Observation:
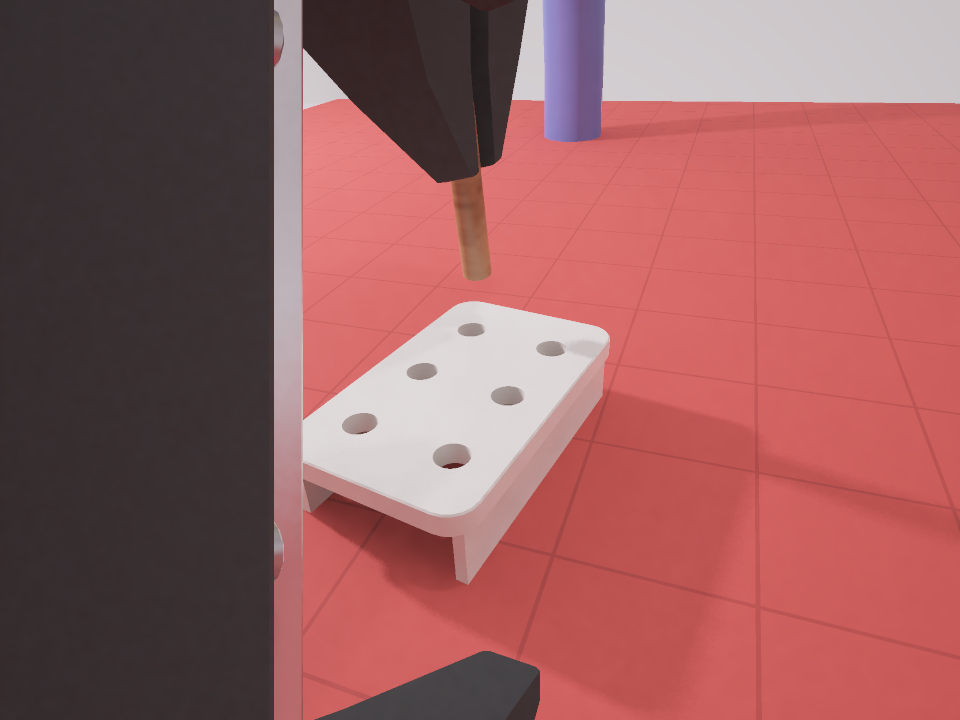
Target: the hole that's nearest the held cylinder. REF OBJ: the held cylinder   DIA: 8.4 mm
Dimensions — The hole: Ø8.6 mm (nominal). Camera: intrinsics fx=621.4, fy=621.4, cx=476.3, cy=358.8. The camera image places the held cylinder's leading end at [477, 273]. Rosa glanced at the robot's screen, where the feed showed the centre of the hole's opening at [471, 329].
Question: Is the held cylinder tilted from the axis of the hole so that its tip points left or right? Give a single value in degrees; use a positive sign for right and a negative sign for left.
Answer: 4
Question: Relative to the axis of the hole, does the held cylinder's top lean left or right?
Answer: left
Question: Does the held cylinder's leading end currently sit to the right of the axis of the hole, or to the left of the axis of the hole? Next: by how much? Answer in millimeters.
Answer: 2.5 mm right
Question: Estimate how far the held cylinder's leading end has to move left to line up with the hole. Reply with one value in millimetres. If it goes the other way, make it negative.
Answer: 2.5
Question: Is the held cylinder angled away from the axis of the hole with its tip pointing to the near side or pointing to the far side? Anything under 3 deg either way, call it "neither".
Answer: far side
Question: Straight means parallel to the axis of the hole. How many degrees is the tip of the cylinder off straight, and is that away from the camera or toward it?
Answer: 7°, away from the camera
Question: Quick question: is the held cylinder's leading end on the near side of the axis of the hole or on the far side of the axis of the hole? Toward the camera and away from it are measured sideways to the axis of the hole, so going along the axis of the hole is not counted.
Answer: far side
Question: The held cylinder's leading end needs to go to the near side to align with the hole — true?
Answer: yes
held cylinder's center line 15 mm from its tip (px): [471, 226]
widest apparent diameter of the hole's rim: 29 px
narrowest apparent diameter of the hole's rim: 13 px
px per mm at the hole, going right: 3.4
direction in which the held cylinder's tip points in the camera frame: [0.11, 0.78, 0.62]
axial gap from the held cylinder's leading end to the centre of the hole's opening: 16.1 mm
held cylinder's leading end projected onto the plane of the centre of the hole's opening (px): [479, 322]
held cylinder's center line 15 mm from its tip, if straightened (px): [474, 223]
